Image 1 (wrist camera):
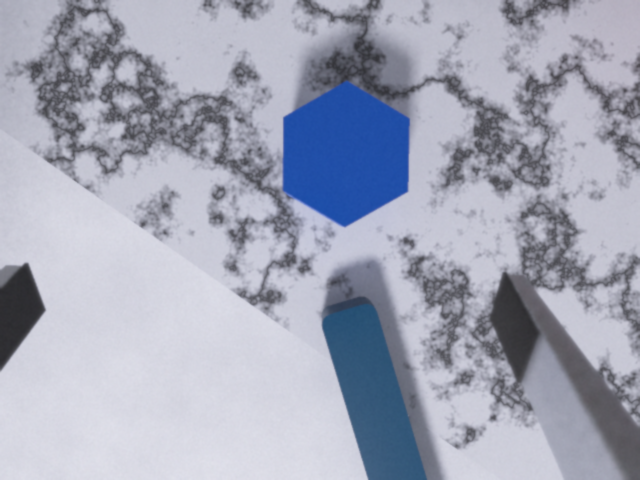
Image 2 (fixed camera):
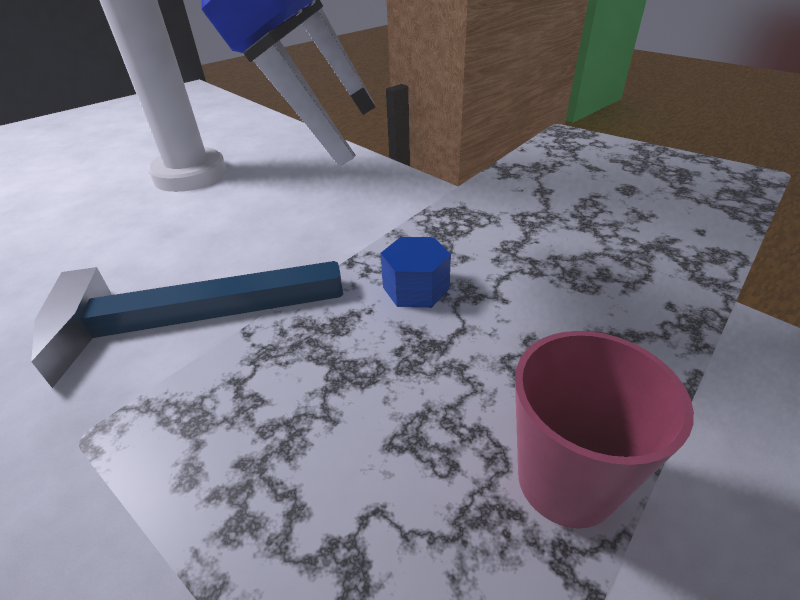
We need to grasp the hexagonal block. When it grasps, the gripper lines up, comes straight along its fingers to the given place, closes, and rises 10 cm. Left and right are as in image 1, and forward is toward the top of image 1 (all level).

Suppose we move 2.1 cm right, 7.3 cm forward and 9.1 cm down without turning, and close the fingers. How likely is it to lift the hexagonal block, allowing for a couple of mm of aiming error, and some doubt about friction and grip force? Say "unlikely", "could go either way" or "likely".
unlikely

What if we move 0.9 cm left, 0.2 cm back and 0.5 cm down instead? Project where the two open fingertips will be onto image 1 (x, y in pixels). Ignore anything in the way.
[9, 292] and [446, 300]

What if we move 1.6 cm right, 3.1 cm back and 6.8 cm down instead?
[198, 346] and [466, 351]
